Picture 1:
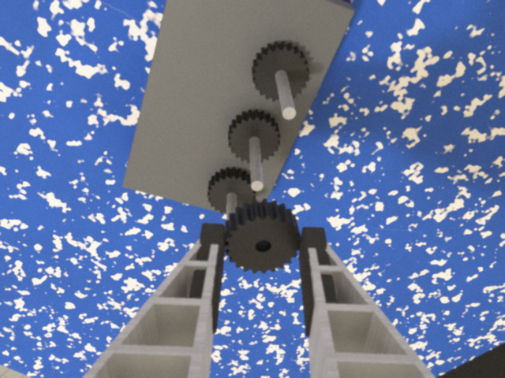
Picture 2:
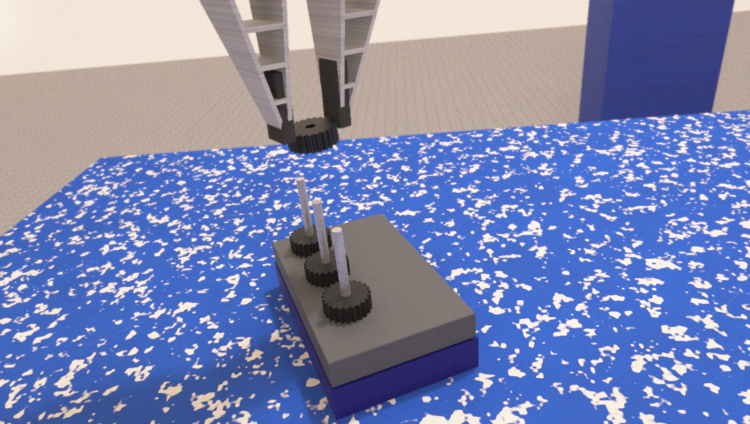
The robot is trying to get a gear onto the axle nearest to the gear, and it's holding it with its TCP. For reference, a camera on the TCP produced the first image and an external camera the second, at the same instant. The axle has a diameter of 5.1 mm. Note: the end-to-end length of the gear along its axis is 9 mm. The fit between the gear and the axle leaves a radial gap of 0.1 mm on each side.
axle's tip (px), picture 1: (257, 186)
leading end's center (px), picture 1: (260, 228)
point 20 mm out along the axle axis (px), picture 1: (259, 215)
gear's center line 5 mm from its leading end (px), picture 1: (262, 237)
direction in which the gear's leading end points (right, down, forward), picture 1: [-0.08, -0.57, 0.81]
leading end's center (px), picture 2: (314, 143)
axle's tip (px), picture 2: (316, 201)
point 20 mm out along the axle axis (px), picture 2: (311, 167)
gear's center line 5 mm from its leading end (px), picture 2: (312, 134)
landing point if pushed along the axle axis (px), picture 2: (323, 204)
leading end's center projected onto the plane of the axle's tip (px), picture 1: (257, 173)

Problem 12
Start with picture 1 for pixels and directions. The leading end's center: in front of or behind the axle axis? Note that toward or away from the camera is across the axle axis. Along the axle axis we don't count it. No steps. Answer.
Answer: in front

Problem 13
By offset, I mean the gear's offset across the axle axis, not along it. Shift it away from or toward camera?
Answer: Away

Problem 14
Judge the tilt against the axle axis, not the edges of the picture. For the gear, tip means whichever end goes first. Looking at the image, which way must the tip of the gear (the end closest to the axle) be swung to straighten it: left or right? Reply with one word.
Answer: right

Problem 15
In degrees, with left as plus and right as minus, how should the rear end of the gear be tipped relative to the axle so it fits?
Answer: +3.1°

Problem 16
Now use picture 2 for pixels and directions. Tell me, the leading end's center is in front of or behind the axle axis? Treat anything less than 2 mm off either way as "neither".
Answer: in front

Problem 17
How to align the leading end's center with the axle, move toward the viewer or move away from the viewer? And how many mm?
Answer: 5 mm away
